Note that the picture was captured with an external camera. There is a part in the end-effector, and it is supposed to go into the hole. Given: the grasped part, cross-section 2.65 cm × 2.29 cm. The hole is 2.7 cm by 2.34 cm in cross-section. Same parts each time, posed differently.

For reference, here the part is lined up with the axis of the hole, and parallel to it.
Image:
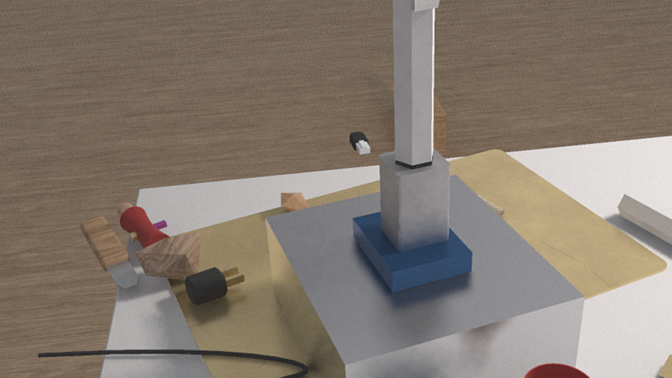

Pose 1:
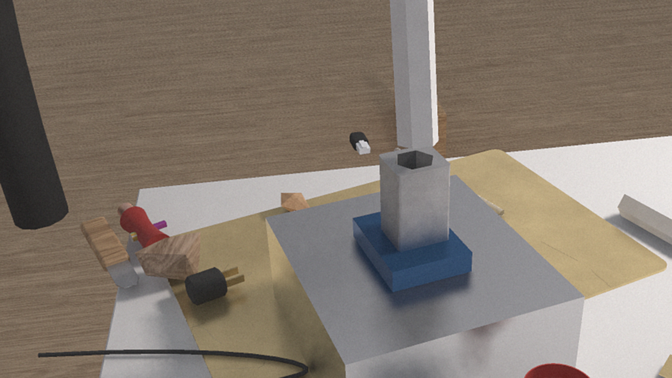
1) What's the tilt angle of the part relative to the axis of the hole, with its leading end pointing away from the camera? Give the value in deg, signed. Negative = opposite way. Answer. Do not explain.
-11

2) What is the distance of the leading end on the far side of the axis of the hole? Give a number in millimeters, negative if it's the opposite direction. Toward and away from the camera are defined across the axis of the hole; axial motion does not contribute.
-3.6
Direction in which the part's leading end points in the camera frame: [0.08, 0.95, 0.32]
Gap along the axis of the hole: 13.7 mm

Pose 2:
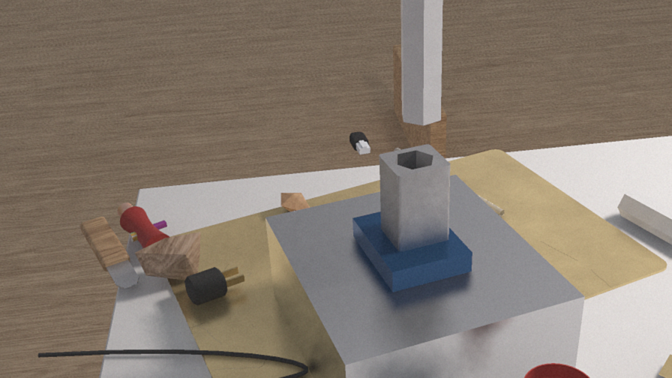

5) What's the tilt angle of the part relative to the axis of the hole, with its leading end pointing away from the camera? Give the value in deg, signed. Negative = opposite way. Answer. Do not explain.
-1

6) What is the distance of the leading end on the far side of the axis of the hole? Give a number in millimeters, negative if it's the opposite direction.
1.9
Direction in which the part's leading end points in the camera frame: [0.05, 0.88, 0.48]
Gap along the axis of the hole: 29.2 mm

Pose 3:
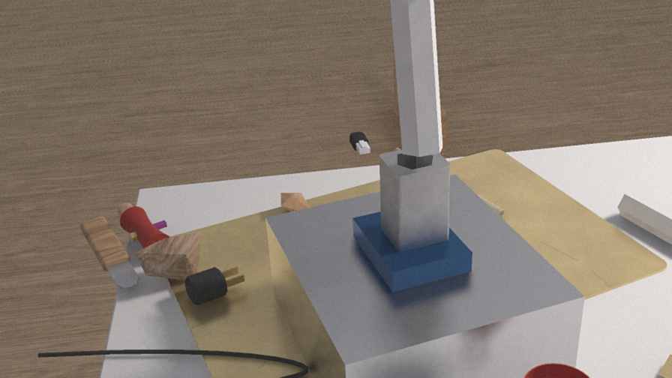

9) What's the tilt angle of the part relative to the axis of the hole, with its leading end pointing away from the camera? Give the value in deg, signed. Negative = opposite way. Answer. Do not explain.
-10

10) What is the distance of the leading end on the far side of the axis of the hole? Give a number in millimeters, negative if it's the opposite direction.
-13.6
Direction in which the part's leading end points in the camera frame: [0.10, 0.94, 0.32]
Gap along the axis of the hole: 13.6 mm
